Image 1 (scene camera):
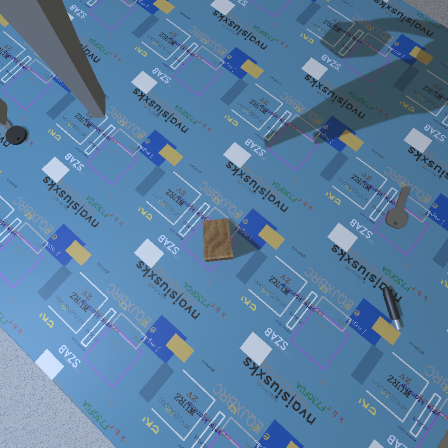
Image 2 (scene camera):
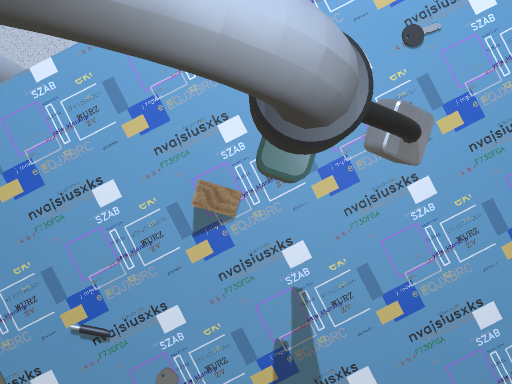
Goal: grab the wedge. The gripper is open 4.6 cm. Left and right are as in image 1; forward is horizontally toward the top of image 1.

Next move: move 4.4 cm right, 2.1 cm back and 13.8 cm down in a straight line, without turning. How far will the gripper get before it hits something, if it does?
All the way
